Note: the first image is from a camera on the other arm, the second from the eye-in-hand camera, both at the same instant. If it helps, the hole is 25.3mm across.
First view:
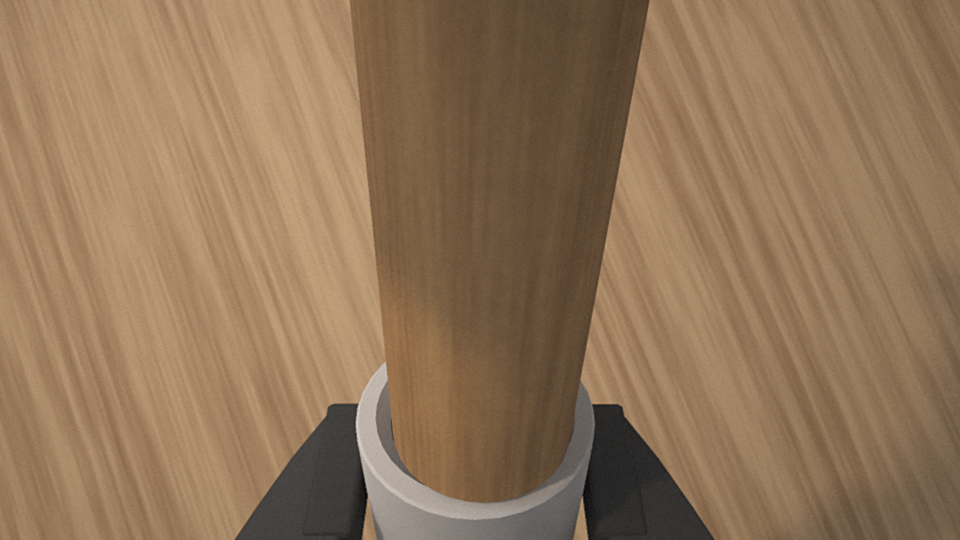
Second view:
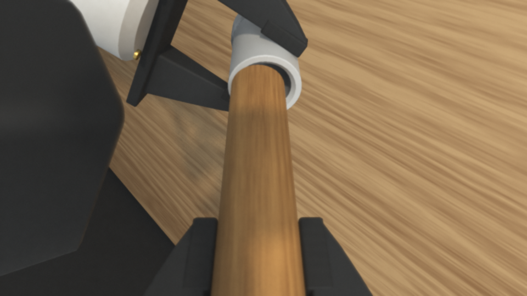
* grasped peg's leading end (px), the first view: [481, 422]
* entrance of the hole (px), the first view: [475, 405]
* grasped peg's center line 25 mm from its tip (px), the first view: [487, 278]
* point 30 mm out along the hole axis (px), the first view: [476, 231]
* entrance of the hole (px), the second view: [264, 89]
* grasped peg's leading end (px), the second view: [257, 87]
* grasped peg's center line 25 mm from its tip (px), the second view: [257, 125]
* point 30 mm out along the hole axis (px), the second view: [265, 133]
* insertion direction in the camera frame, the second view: [-0.01, -0.73, 0.68]
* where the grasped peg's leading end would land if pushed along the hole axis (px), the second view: [257, 87]
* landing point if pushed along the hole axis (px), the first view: [481, 424]

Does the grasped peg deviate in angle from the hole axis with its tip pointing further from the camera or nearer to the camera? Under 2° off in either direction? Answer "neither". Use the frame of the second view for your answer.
neither

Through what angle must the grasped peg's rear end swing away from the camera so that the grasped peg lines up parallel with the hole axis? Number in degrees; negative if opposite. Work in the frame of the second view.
-1

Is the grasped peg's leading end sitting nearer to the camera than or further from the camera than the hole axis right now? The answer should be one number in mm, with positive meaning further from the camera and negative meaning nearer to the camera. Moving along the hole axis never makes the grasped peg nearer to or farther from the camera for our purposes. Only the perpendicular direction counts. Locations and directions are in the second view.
-1.0

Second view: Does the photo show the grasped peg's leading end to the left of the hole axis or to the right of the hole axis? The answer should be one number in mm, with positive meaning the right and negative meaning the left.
-3.3

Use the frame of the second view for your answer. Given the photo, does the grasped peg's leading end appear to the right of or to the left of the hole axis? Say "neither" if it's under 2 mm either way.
left

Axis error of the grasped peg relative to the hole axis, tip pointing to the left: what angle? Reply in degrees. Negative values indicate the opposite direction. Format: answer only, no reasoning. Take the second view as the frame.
0

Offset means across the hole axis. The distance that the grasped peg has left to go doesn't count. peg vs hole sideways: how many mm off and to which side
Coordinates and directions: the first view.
0.9 mm, right
